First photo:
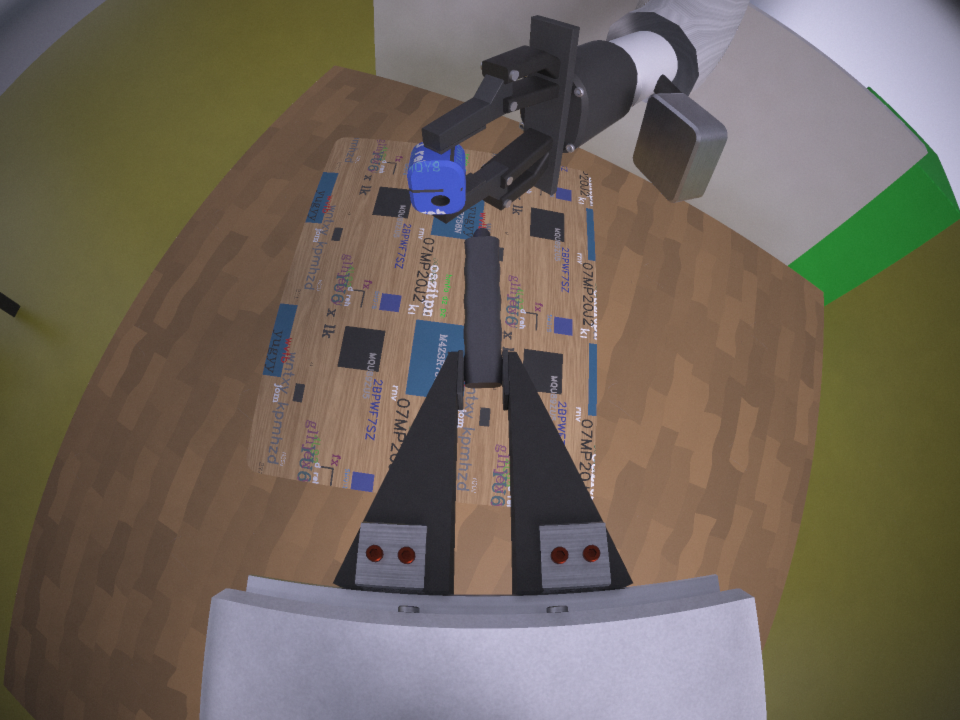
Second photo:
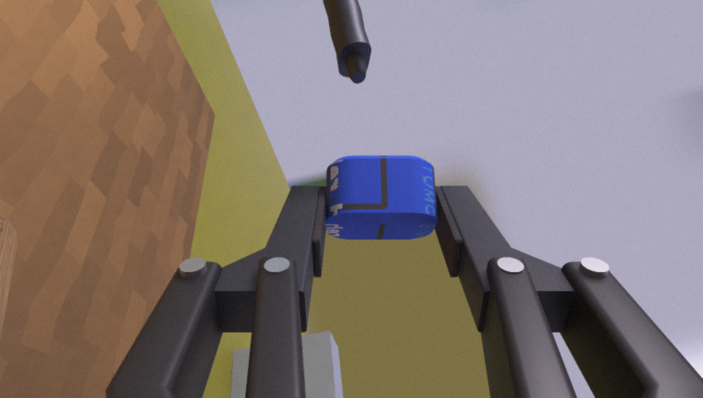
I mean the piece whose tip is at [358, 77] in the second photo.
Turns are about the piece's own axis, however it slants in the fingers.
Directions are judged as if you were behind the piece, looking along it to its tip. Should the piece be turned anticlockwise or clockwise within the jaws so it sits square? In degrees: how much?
Clockwise, 6°

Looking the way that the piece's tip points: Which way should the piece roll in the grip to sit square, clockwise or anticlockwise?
Clockwise
